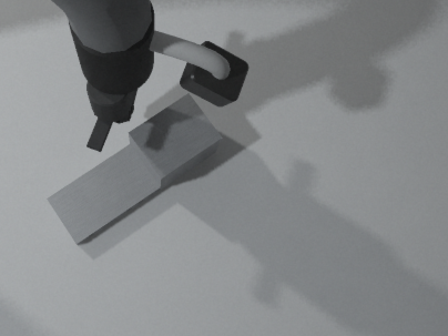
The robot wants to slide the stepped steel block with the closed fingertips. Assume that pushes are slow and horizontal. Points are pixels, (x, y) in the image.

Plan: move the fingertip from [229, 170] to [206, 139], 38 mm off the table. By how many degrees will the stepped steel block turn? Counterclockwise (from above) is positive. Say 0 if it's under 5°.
13
